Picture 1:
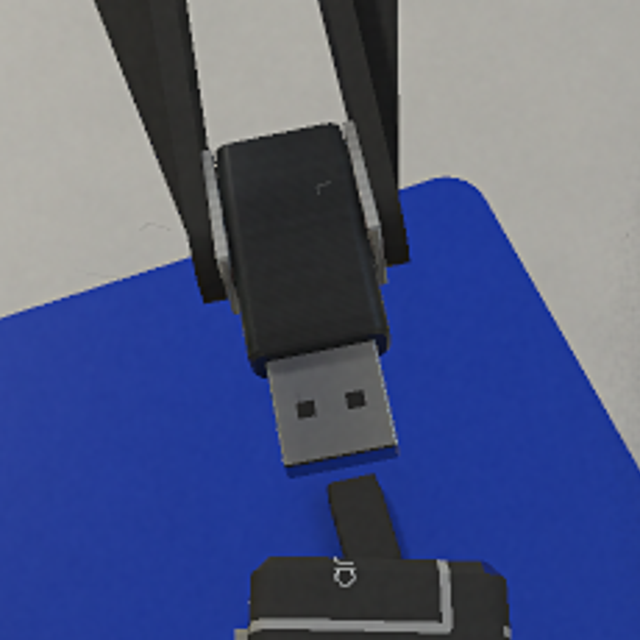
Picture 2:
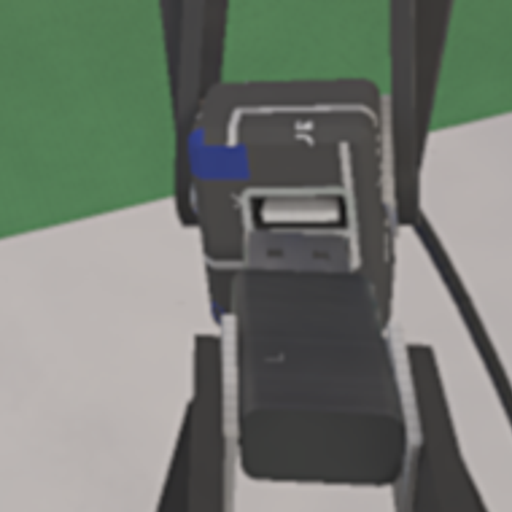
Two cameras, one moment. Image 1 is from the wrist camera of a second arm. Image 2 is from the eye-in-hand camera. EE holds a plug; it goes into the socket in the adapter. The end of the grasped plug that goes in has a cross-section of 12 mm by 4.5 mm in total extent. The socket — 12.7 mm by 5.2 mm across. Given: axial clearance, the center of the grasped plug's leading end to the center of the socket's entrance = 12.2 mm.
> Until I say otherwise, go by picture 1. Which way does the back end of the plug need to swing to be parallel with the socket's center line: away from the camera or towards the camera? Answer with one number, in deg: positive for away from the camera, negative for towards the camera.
3
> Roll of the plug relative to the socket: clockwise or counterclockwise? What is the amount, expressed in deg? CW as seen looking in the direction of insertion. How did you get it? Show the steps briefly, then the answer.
Across its tip, its midline runs from (286, 474) to (399, 451)
Matched to the socket, that would run from (286, 471) to (399, 454)
So it's rolled about 8° clockwise
Final answer: 8° clockwise
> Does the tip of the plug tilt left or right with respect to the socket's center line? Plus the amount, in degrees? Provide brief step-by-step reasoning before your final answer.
Tip at (342, 462)
30 mm back along its center line: (292, 210)
If it were straight, that would be at (338, 213)
The difference has a component of 46.4 px left
At about 8.71 px/mm, that's 46.4 / 8.71 = 5.3 mm
Its back end leans asin(5.3 / 30) = 10° that way, so its tip points right
Final answer: 10° right
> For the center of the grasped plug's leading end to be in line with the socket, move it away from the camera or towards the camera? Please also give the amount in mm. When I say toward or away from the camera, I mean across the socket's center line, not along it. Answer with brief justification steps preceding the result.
Picture 1: tip at (342, 462), socket at (352, 586)
Picture 2: tip at (293, 248), socket at (298, 212)
Let g be the gap along the axis, d the offset away from picture 1's camera, and s the offset to the right in picture 1
s ≈ -0.8 mm
In picture 1 it looks 12.3 mm out along the axis: 0.96 g - 0.26 d = 12.3
In picture 2 it looks 4.2 mm out along the axis: 0.51 g + 0.84 d + 0.18 s = 4.2
Solving: g = 12.2 mm, d = -2.2 mm
Final answer: 2.2 mm away
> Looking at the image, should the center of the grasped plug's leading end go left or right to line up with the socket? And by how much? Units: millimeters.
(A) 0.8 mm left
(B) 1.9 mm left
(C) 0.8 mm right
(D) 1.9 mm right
C
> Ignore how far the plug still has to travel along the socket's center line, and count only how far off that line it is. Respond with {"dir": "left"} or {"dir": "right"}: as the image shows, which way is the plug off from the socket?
{"dir": "left"}
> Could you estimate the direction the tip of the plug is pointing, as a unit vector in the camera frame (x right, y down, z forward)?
[0.16, 0.86, -0.48]
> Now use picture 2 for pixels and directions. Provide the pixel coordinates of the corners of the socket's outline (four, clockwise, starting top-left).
(248, 195), (346, 194), (349, 230), (252, 230)
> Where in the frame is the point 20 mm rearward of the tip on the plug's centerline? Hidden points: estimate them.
(306, 339)
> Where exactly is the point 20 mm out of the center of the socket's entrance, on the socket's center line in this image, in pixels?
(279, 300)
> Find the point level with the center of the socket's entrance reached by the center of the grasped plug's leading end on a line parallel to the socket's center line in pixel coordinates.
(304, 197)
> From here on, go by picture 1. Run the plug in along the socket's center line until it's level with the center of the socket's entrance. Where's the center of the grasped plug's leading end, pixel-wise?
(344, 580)
